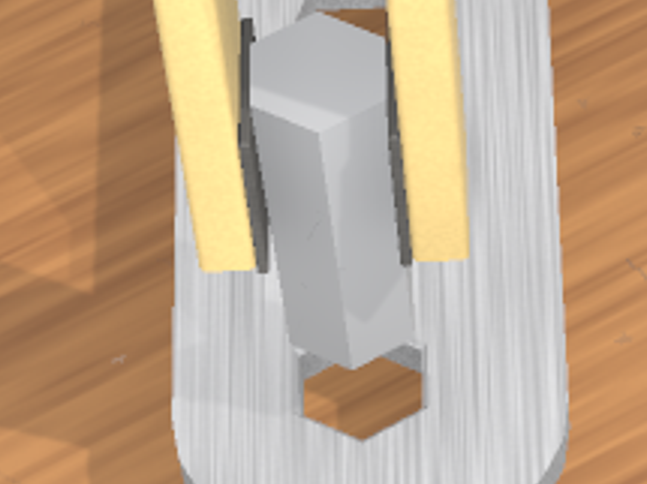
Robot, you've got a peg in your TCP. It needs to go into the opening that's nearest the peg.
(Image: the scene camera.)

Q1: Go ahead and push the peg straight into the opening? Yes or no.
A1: Yes. It's lined up and straight, so slide it straight in.
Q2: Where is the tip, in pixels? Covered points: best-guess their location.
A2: (351, 312)
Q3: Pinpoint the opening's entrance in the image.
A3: (360, 378)
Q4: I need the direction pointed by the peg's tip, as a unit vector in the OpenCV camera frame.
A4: [-0.01, 0.50, 0.87]
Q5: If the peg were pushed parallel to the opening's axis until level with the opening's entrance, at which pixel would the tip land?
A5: (360, 378)
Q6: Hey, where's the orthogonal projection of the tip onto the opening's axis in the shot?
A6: (351, 312)
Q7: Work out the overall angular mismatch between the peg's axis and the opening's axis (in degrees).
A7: 0°
